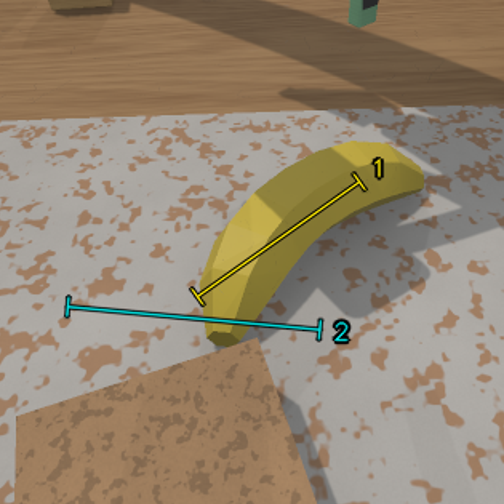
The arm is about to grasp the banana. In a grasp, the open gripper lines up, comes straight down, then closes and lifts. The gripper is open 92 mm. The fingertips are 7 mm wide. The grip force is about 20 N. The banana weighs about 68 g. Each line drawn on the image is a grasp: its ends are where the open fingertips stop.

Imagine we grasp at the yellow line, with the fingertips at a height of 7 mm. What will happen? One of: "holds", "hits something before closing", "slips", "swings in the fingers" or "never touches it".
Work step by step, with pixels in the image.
Open fingertips: (197, 296) and (359, 181)
Way in: a finger hits the banana at (358, 142).
Answer: hits something before closing
